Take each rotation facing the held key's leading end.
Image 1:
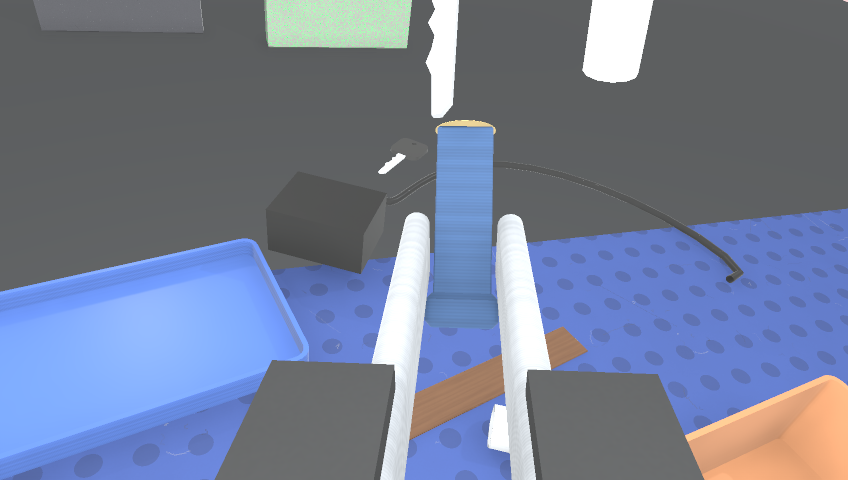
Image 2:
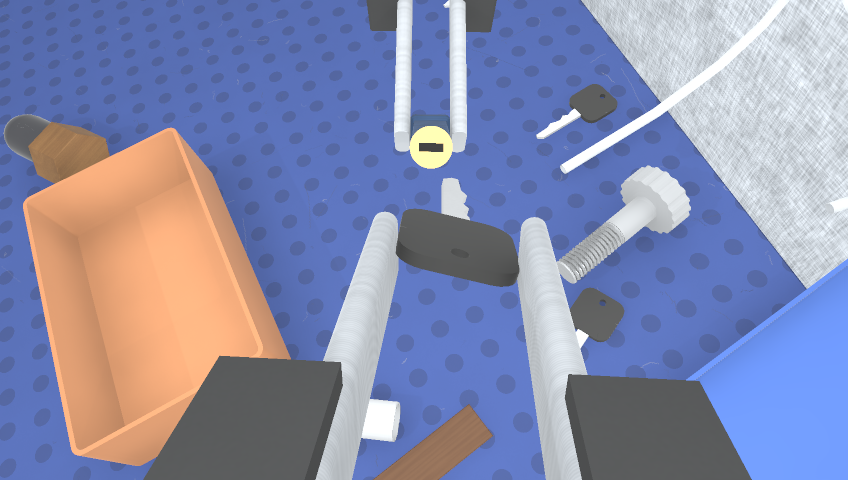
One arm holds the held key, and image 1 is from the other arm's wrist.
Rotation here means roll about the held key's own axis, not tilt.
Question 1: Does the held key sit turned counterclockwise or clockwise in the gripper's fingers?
counterclockwise
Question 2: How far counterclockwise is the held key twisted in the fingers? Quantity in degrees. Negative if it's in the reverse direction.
13
